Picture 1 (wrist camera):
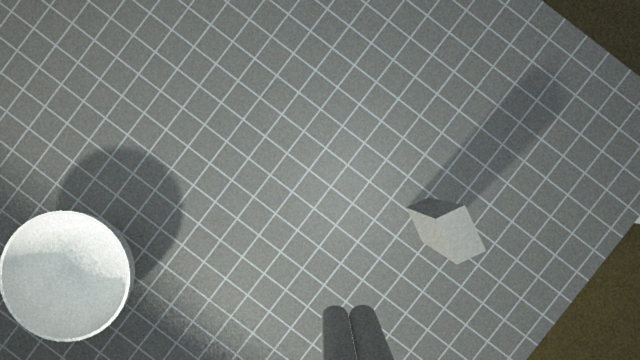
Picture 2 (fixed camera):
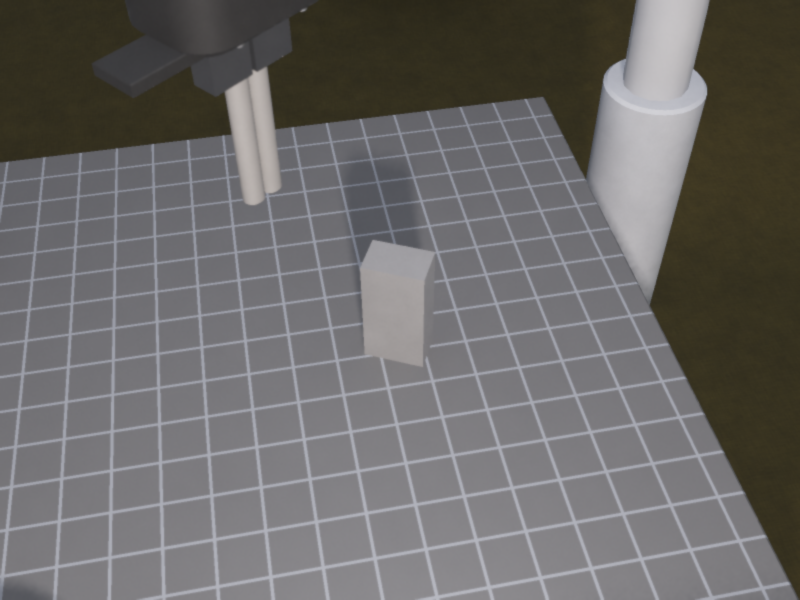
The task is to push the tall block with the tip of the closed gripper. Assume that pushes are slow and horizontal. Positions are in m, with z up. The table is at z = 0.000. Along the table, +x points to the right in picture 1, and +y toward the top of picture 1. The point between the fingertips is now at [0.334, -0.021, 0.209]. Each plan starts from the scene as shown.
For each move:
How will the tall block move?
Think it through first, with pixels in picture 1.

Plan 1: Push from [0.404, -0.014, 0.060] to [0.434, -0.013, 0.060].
Center of mass: [440, 226]
Path: [410, 230] to [444, 229]
The push is 0.060 m up, and the edge of the base is 0.015 m past the center of mass.
Tipping takes table friction over about 0.2, and most tables have more.
Answer: It starts to tip over.

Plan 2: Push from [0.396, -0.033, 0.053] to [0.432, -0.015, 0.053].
Center of mass: [440, 226]
Path: [399, 249] to [439, 230]
The push is 0.053 m up, and the edge of the base is 0.013 m past the center of mass.
Tipping takes table friction over about 0.2, and most tables have more.
Answer: It starts to tip over.
